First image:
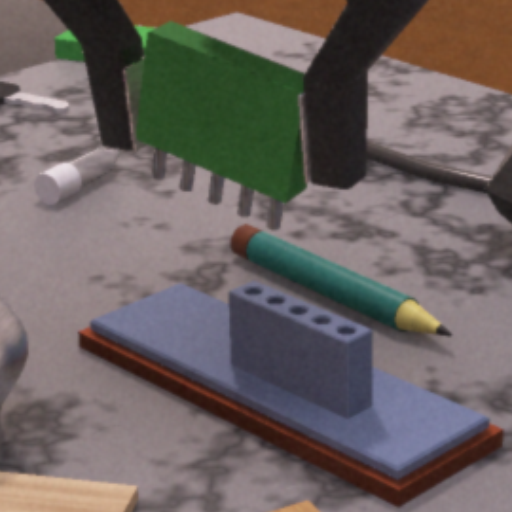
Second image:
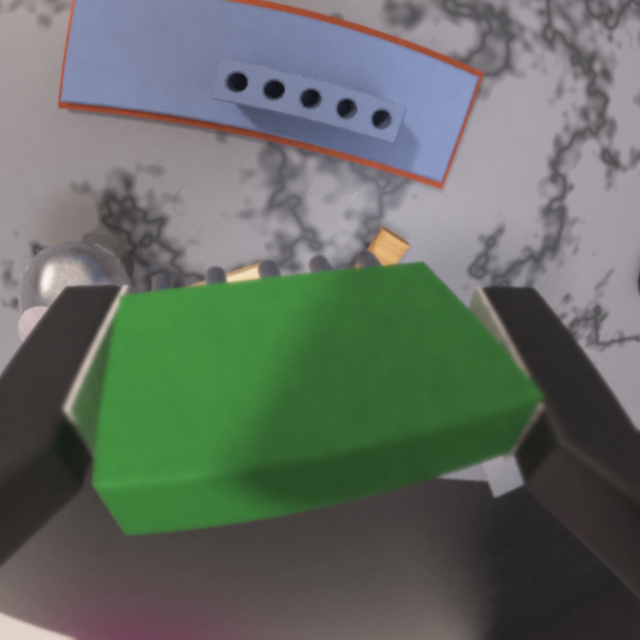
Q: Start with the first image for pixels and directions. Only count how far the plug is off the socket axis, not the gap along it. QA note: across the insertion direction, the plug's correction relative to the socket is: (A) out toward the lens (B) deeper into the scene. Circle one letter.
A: B

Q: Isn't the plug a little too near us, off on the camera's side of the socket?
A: Yes

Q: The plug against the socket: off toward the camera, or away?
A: toward the camera

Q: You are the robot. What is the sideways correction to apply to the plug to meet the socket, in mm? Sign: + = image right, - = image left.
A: +19.4 mm

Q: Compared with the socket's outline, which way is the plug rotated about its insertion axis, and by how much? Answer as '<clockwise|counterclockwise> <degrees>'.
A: counterclockwise 14

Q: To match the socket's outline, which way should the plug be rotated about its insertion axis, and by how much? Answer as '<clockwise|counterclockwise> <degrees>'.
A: clockwise 14

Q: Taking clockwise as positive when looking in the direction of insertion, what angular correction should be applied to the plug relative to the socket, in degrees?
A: 14°

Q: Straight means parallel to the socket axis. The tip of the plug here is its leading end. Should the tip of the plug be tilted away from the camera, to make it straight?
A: No

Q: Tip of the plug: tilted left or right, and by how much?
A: Left by 9°

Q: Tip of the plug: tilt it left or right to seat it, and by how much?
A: Right by 9°
